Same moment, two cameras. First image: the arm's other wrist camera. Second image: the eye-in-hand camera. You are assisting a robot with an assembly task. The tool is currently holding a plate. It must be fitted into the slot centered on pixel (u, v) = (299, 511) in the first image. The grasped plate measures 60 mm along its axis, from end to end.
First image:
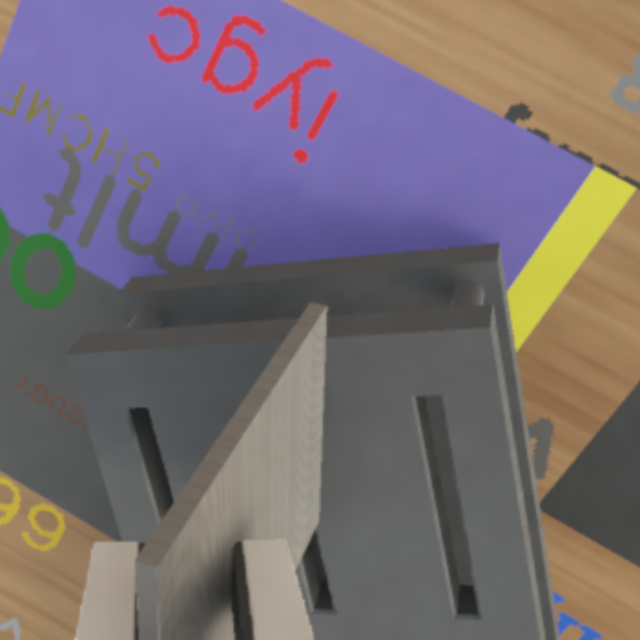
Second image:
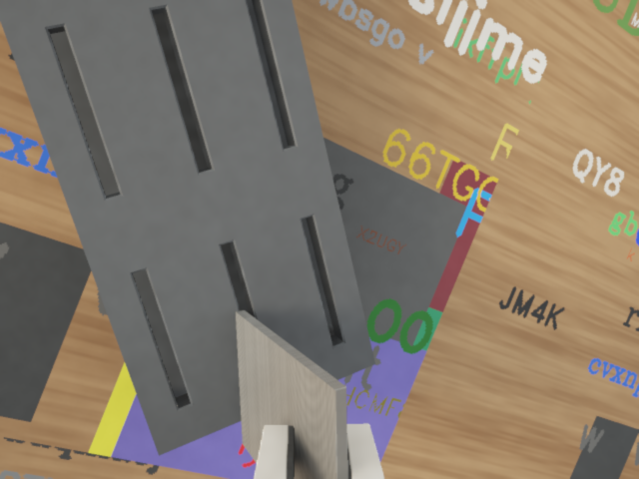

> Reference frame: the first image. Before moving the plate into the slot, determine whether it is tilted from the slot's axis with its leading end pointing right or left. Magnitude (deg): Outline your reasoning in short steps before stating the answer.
Leading end at [315, 415]
30 mm back along its center line: [248, 535]
If it were straight, that would be at [270, 536]
The difference has a component of 20.9 px left
At about 7.51 px/mm, that's 20.9 / 7.51 = 2.8 mm
Its tail end leans asin(2.8 / 30) = 5° that way, so its leading end points right
So: 5 degrees right

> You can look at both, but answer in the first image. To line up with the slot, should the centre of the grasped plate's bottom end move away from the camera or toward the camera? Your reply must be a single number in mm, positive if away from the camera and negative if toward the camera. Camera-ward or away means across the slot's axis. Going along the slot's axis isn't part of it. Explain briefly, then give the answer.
The first image: leading end at [315, 415], slot at [299, 511]
The second image: leading end at [243, 377], slot at [246, 311]
Let g be the gap along the axis, d the offset away from the first image's camera, and s the offset to the right in the first image
s ≈ -2.8 mm
In the first image it looks -14.8 mm out along the axis: 0.64 g + 0.77 d + 0.01 s = -14.8
In the second image it looks 14.3 mm out along the axis: 0.38 g - 0.61 d - 0.7 s = 14.3
Solving: g = 0.7 mm, d = -19.8 mm
So: 19.8

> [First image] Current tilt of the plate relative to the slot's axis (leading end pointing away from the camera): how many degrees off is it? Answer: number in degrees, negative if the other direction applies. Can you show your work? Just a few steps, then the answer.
If it were straight, the plate would be seen about 35° from end-on
It's seen about 38° from end-on
Its tail end leans 38 - 35 = 3° away from the camera, so its leading end points toward the camera
So: -3

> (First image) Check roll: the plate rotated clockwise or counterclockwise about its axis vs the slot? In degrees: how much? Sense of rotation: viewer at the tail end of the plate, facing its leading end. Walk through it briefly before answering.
Across its leading end, its midline runs from [307, 413] to [323, 417]
Matched to the slot, that would run from [307, 415] to [323, 415]
So it's rolled about 13° clockwise
So: 13 degrees clockwise

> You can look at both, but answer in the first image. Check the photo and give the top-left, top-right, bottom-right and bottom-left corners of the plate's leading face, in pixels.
[310, 301], [327, 305], [319, 519], [304, 515]

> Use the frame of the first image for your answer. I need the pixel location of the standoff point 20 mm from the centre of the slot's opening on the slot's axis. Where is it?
[271, 593]

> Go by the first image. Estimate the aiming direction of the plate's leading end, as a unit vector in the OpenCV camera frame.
[0.40, -0.37, 0.84]

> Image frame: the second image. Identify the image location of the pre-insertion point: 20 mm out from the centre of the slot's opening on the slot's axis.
[265, 333]

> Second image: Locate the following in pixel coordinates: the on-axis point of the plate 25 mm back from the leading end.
[275, 412]

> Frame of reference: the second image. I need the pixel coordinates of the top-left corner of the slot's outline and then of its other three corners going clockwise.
[220, 245], [233, 241], [271, 372], [259, 376]

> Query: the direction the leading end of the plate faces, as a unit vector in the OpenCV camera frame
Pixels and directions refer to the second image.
[-0.45, -0.14, 0.88]

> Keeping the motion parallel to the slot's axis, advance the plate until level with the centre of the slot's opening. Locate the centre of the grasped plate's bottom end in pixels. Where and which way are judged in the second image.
[242, 376]

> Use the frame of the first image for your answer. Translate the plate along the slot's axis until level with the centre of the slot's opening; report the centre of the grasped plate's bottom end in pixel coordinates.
[316, 413]

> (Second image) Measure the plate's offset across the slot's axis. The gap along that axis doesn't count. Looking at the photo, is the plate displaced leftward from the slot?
Yes

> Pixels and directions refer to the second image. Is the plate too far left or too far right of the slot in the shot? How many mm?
Left, 1.8 mm

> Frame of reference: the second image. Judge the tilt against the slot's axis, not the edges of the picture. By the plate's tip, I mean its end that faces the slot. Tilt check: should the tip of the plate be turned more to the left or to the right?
right
